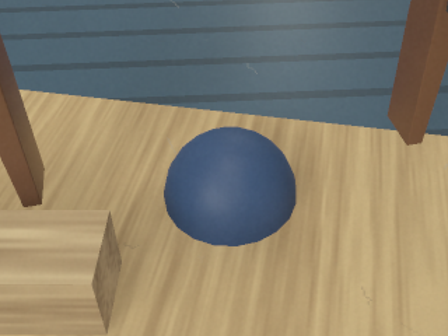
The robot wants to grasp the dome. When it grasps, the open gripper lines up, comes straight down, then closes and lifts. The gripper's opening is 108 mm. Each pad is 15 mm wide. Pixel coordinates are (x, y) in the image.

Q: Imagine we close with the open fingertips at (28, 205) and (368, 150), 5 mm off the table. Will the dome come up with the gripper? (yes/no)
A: yes
